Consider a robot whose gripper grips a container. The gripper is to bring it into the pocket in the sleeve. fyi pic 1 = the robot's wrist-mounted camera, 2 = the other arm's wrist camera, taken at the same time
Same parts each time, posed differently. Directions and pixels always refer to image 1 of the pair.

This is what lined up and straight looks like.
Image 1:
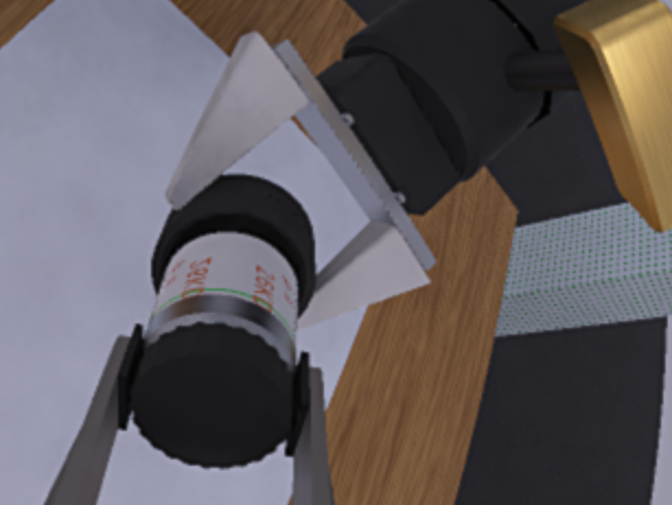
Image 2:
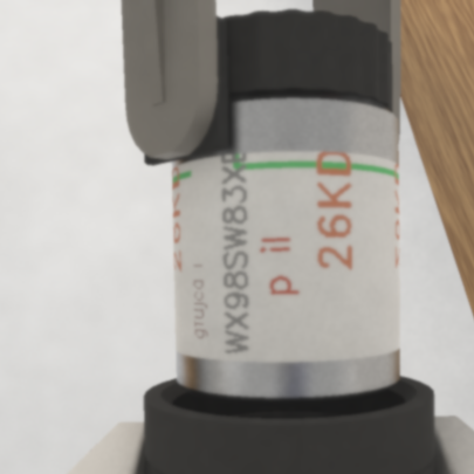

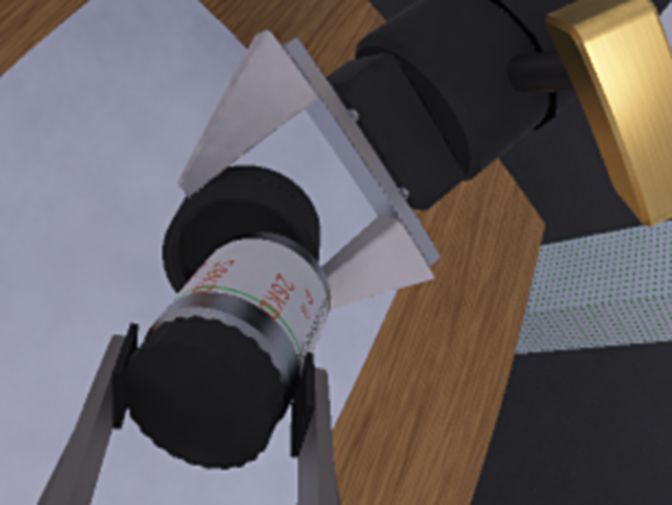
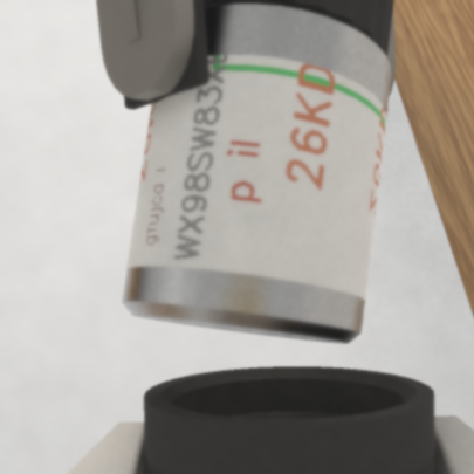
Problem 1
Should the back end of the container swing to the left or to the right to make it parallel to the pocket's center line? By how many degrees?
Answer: right, 11.2°
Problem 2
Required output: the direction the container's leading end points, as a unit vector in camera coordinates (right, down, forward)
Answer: [0.27, -0.54, 0.80]

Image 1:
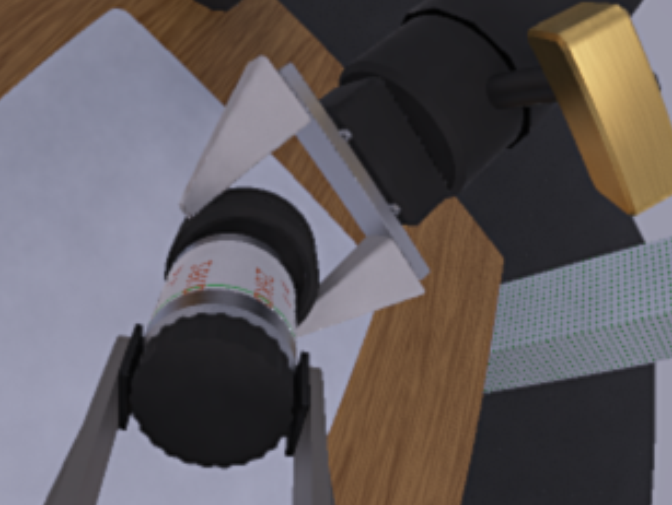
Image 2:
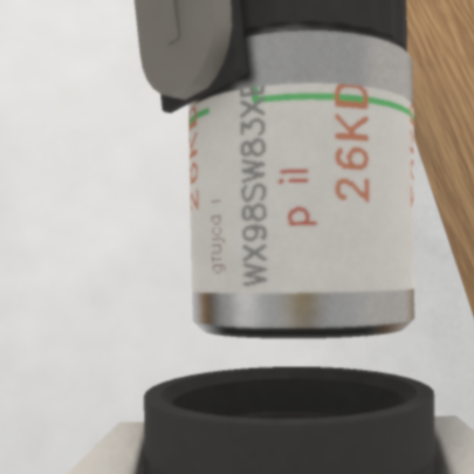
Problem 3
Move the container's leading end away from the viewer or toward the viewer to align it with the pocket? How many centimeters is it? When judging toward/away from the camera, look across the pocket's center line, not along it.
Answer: away, 0.13 cm
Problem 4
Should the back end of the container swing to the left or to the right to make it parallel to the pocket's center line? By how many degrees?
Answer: right, 0.3°
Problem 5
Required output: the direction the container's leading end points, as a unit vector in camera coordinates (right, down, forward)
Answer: [0.00, -0.52, 0.85]

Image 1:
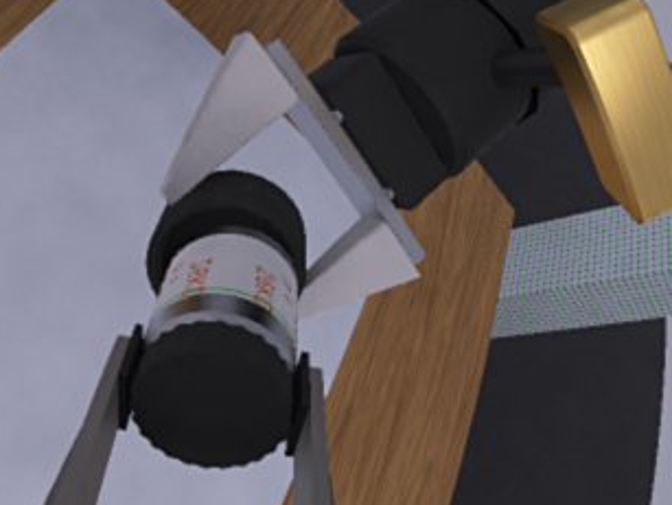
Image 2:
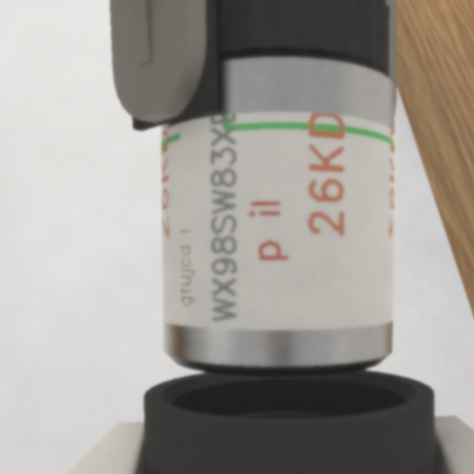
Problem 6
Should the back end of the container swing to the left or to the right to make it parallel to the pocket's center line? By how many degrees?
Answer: right, 0.3°
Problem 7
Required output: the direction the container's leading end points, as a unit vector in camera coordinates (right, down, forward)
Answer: [0.02, -0.60, 0.80]

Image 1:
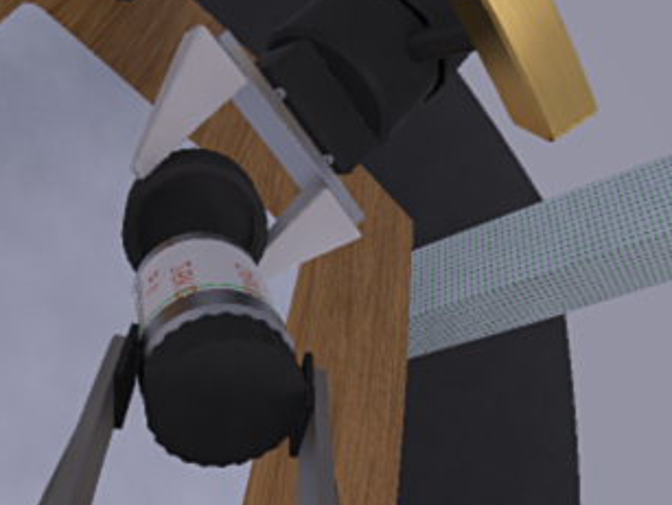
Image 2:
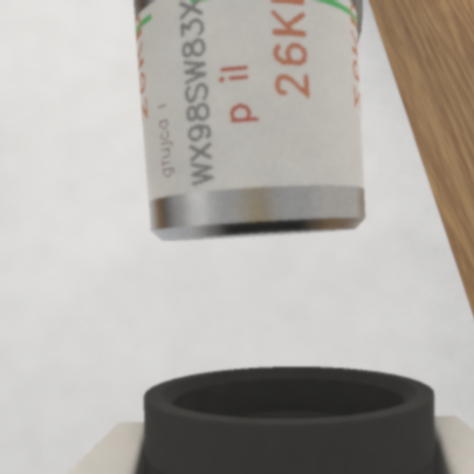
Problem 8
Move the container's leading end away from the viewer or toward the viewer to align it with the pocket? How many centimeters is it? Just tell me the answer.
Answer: toward, 0.75 cm
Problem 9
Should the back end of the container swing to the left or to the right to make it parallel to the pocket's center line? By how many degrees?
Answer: left, 3.3°
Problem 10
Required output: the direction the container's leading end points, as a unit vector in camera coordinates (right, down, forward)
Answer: [-0.25, -0.53, 0.81]

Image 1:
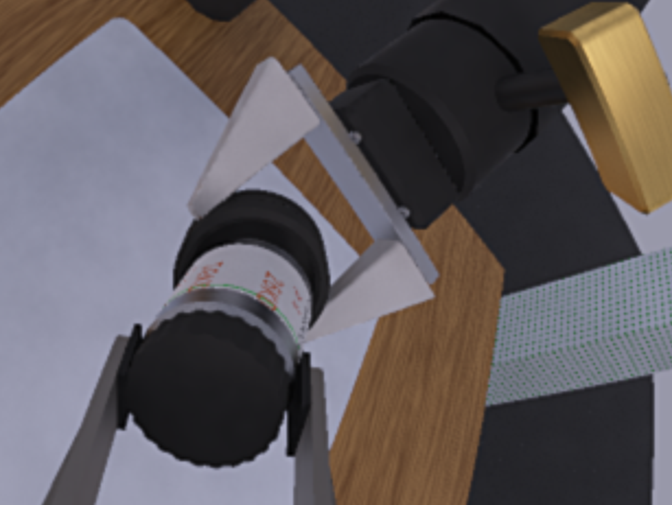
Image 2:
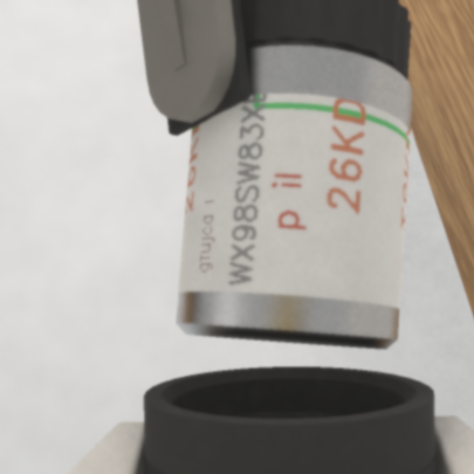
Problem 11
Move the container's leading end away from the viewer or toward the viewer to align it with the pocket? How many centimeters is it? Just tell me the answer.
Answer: toward, 0.06 cm
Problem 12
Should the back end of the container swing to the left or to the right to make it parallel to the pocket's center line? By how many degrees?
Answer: right, 8.2°
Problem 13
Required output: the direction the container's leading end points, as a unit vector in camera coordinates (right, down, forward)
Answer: [0.13, -0.48, 0.87]
